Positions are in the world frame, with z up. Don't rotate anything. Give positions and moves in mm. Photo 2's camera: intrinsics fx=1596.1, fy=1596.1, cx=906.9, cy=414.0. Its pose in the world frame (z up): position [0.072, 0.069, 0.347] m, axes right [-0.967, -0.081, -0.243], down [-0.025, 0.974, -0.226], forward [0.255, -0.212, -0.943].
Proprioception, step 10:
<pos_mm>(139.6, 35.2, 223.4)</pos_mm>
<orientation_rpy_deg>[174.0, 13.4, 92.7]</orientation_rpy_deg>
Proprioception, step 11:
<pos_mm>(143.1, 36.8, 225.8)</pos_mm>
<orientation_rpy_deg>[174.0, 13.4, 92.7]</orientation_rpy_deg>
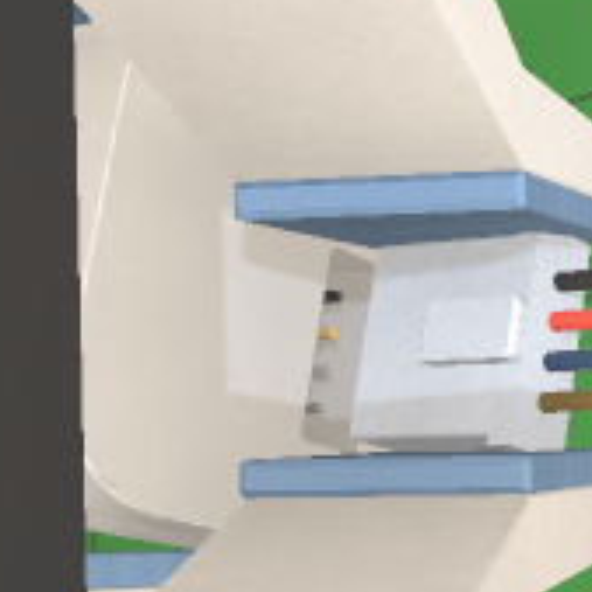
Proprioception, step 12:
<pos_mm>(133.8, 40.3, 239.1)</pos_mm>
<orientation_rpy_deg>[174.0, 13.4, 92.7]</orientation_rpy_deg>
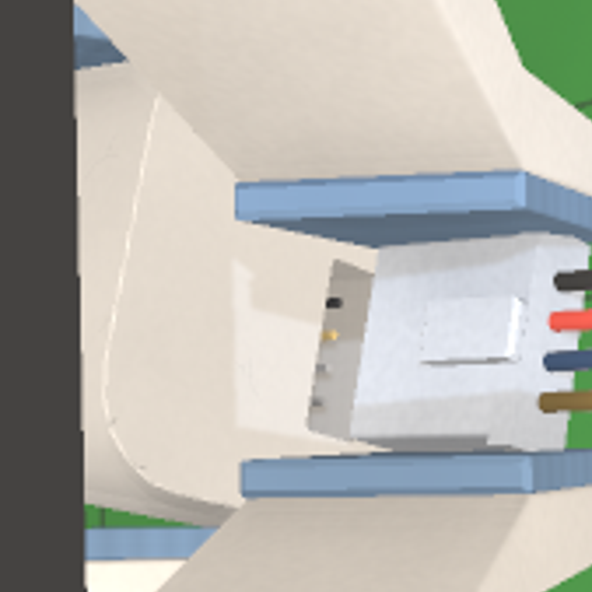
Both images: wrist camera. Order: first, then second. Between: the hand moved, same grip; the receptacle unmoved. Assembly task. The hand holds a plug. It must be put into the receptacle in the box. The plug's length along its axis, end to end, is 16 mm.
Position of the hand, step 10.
(139.6, 35.2, 223.4)
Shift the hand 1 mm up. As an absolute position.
(133.8, 40.3, 240.1)
